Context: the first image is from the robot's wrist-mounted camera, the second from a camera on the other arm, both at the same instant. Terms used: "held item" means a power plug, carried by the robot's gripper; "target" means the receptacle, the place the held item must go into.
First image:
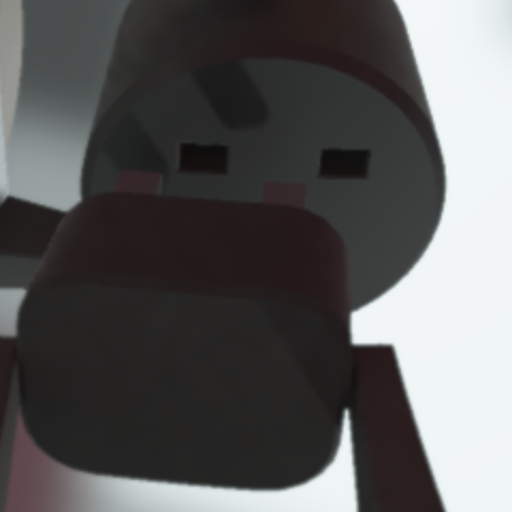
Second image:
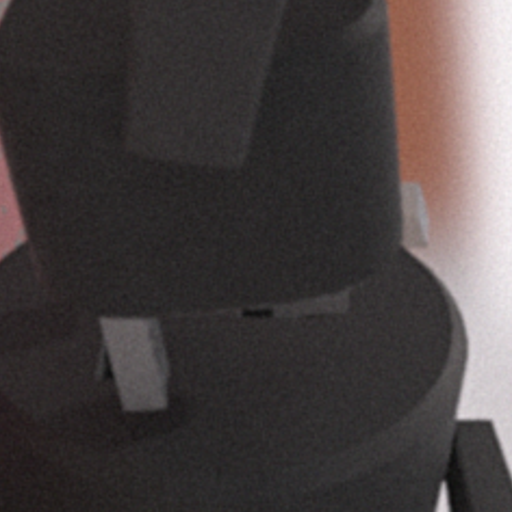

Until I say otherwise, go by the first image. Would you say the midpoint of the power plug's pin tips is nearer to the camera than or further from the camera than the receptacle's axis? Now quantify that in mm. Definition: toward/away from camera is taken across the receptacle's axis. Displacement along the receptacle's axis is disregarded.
Further, 2.6 mm

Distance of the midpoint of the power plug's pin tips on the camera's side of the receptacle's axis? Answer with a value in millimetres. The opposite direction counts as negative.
-2.6

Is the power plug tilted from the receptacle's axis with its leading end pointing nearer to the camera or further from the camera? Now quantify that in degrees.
Further, 9.1°

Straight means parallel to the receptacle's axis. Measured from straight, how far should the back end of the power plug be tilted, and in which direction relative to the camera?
9.1°, away from the camera

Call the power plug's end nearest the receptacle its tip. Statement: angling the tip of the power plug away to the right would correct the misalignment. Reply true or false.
false

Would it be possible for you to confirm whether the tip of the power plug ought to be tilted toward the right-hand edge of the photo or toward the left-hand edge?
It ought to be tilted toward the left-hand edge.

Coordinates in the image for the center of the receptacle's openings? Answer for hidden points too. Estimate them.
[269, 209]

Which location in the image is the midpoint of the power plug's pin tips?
[210, 240]

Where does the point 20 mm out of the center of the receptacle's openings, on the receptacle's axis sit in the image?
[270, 292]

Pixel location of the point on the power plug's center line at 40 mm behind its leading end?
[179, 395]

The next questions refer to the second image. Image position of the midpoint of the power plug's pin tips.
[241, 314]

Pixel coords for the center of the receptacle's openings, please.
[215, 301]

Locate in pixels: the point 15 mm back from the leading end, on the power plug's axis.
[222, 201]

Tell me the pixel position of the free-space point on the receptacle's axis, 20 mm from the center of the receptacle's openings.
[219, 153]

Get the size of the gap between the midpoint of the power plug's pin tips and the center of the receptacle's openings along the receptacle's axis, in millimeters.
5.0 mm

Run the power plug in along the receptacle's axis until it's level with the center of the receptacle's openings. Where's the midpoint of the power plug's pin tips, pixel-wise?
[240, 350]

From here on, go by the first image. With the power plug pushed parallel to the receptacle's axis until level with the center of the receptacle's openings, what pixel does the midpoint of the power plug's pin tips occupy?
[211, 221]

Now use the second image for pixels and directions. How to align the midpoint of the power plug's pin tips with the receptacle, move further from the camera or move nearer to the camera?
Further

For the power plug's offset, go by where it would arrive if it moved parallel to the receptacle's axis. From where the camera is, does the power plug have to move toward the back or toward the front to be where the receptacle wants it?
back
